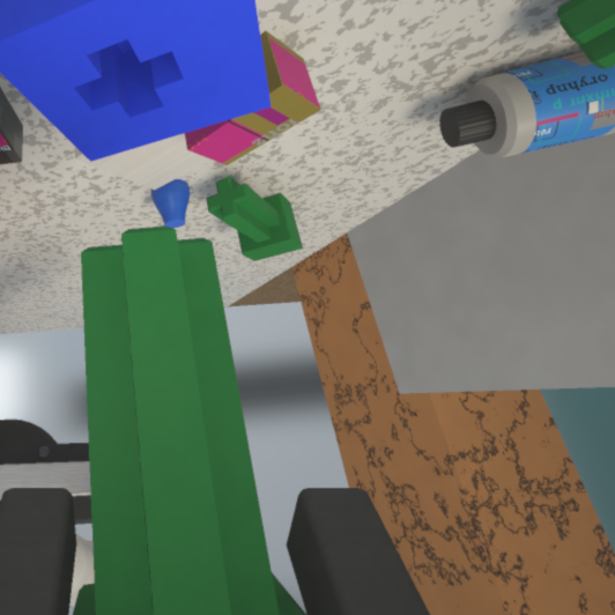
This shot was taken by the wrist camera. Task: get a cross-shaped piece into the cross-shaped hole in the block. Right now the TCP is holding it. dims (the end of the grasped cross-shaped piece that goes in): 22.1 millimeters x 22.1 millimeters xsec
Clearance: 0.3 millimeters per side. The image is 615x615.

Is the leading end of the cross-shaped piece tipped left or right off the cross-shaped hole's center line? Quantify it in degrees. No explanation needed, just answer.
0°
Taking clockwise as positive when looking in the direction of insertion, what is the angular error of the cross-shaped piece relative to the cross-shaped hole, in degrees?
23°
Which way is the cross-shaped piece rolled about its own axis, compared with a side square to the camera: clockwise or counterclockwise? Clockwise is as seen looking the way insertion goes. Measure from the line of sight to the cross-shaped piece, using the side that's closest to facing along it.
Clockwise
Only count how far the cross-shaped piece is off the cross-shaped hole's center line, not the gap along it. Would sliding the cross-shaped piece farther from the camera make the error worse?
No
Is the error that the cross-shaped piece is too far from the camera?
No
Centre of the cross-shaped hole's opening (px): (128, 83)
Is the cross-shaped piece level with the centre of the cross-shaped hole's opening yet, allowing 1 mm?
No
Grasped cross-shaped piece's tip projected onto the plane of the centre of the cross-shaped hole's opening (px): (126, 77)
